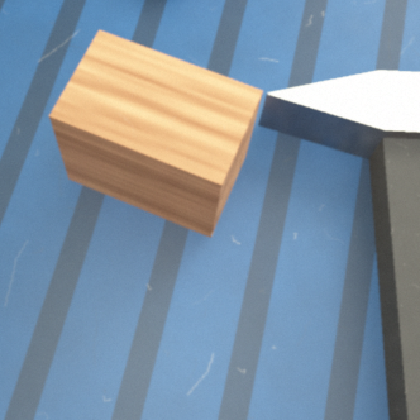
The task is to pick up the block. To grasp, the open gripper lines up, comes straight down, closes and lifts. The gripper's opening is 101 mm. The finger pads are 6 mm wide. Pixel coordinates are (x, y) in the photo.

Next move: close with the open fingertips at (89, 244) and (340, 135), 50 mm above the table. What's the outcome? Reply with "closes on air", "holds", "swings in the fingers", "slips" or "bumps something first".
slips
